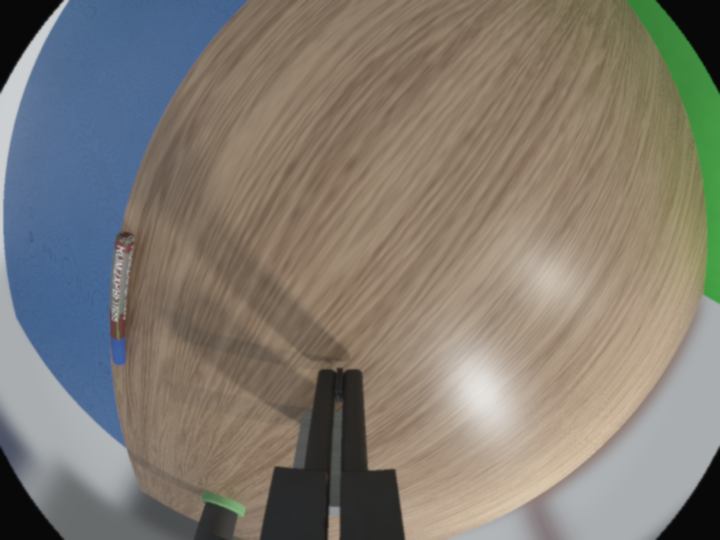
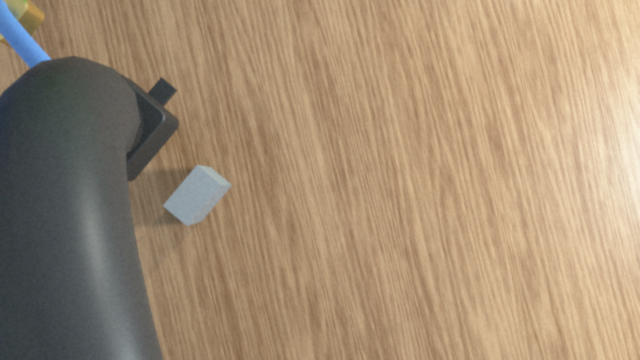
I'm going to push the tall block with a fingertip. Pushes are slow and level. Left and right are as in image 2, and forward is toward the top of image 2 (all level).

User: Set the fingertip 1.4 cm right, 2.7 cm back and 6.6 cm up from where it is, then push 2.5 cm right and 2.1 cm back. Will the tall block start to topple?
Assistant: Yes.
